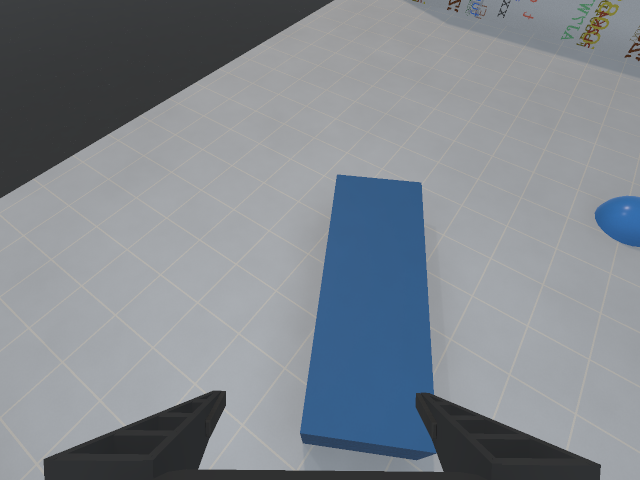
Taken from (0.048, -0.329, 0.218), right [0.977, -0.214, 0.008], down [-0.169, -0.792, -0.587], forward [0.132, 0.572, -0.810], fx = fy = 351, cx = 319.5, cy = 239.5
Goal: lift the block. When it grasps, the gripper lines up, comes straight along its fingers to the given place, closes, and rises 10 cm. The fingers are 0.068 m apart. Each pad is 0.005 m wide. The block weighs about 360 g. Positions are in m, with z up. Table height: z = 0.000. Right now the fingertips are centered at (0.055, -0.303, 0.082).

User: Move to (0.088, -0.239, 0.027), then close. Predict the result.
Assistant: A finger hits the block on the way in.

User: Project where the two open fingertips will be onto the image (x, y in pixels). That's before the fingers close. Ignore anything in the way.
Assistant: (293, 294) and (406, 295)
